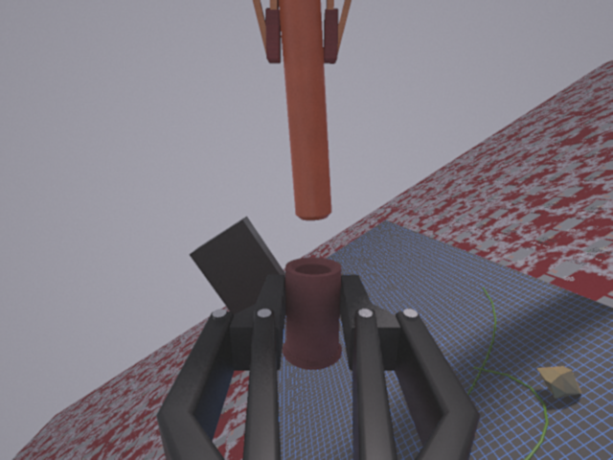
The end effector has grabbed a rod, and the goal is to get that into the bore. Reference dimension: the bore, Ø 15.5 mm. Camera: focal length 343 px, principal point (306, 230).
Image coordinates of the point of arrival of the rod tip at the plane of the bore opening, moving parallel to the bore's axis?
(313, 266)
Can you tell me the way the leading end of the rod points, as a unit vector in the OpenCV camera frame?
[0.07, 0.97, 0.24]
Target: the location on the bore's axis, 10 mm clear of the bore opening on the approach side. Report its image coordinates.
(313, 243)
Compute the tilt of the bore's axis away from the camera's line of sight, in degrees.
70 deg
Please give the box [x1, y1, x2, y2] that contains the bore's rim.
[295, 260, 331, 272]
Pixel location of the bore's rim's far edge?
(313, 260)
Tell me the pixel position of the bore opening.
(313, 266)
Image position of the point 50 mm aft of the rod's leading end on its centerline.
(305, 87)
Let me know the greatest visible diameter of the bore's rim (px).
36 px
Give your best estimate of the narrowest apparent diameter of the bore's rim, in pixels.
13 px
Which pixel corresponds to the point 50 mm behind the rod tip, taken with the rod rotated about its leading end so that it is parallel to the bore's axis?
(315, 86)
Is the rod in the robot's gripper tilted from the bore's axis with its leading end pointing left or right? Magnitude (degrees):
Right, 4 deg
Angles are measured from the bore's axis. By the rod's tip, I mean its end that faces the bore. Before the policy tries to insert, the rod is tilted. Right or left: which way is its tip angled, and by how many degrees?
Right, 4 degrees
